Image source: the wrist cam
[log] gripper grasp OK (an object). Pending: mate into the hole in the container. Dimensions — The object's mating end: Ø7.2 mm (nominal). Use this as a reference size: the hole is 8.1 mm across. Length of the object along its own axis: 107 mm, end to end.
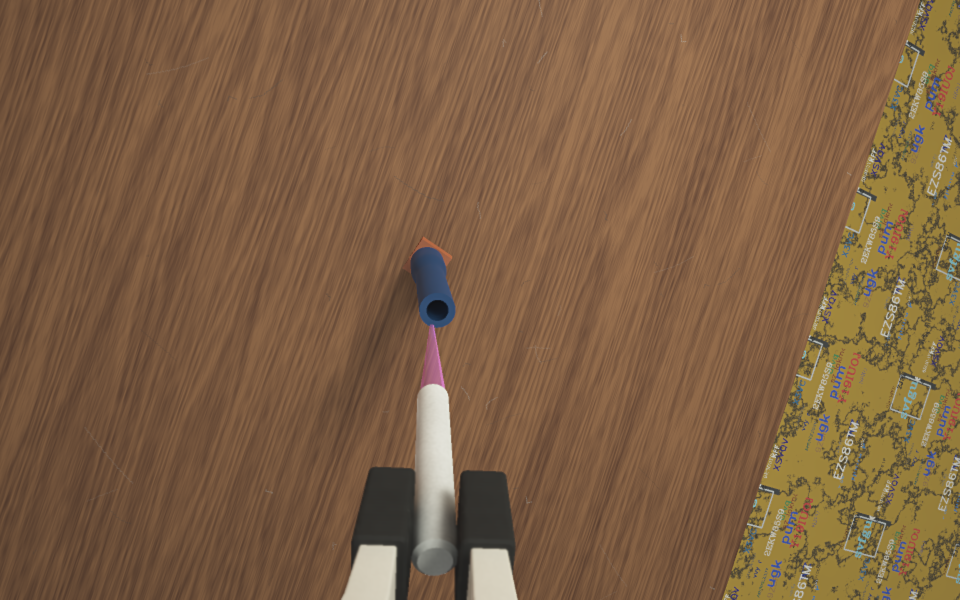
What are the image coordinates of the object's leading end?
(431, 326)
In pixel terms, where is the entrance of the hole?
(437, 310)
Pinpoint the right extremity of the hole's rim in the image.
(448, 308)
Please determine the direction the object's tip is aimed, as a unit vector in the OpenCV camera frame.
[-0.09, -0.35, 0.93]
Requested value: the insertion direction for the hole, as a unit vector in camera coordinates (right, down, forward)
[-0.13, -0.27, 0.95]
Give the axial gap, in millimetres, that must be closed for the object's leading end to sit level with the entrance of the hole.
9.8 mm
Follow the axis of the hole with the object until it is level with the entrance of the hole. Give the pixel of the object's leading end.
(430, 317)
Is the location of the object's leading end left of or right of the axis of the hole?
left
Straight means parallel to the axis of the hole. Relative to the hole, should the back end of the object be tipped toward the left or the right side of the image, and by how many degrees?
Toward the right side, 3.5 degrees
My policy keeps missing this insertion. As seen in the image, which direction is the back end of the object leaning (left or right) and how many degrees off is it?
Left, 3.5 degrees
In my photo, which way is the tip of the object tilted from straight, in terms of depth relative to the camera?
Toward the camera
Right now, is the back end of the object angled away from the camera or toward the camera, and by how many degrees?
Away from the camera, 4.2 degrees
